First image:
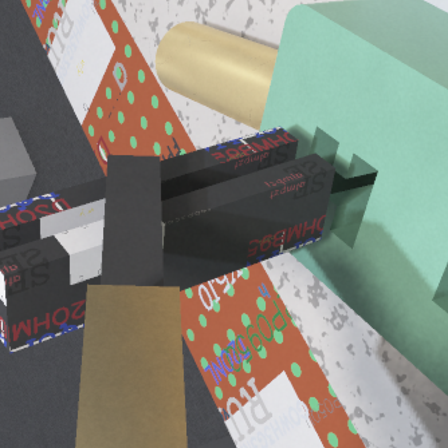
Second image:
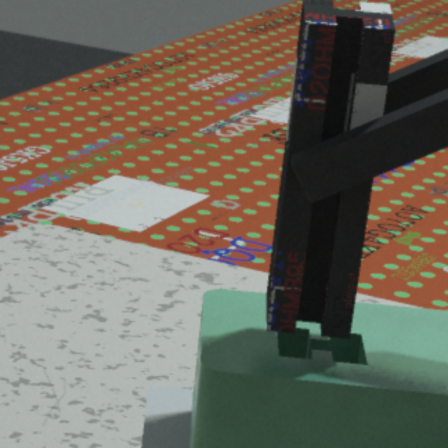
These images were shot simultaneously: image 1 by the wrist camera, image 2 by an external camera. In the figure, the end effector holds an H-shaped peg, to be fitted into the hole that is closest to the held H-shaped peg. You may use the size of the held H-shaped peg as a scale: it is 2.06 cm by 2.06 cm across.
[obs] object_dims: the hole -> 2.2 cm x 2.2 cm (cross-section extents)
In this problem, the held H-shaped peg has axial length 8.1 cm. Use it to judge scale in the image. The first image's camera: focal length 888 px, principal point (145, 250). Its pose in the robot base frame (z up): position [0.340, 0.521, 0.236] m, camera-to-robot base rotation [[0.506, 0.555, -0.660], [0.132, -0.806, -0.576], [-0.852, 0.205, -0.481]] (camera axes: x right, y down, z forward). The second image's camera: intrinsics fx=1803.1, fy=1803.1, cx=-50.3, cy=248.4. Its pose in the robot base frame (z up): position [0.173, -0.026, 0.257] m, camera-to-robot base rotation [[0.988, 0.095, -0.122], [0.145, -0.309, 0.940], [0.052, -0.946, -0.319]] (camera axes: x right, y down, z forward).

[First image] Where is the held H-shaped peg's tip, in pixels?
(300, 182)

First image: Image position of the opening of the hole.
(334, 187)

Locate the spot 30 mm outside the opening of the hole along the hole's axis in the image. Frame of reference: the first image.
(234, 210)

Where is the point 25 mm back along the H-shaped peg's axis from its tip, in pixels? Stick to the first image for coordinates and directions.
(214, 211)

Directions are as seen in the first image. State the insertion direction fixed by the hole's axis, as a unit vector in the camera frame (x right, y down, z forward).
[0.85, -0.20, 0.48]

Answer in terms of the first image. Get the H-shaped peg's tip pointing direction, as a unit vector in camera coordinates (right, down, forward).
[0.86, -0.29, 0.42]

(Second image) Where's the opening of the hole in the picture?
(321, 344)

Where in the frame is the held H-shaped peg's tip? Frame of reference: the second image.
(307, 316)

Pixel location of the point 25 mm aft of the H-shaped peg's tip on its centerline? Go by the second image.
(319, 227)

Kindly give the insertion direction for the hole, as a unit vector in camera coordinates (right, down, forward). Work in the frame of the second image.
[-0.05, 0.95, 0.32]

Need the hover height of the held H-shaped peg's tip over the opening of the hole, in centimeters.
0.72 cm

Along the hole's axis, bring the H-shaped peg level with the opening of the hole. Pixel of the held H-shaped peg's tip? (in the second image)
(303, 343)

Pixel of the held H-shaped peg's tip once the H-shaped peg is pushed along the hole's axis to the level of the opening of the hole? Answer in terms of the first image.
(323, 177)

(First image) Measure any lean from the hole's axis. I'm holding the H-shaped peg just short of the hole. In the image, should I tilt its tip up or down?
Down

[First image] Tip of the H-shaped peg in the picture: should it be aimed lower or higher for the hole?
lower

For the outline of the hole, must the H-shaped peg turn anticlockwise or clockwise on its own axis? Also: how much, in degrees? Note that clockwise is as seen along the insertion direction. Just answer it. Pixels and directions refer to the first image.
0.0°

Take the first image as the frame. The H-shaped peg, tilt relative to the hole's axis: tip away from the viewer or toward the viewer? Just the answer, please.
Toward

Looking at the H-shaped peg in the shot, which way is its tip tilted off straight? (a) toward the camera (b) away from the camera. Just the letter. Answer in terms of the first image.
a

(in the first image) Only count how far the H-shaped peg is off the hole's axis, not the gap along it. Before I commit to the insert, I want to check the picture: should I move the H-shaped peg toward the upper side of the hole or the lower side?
Move it toward the lower side in the picture.

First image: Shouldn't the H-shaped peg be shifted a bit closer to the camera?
Yes
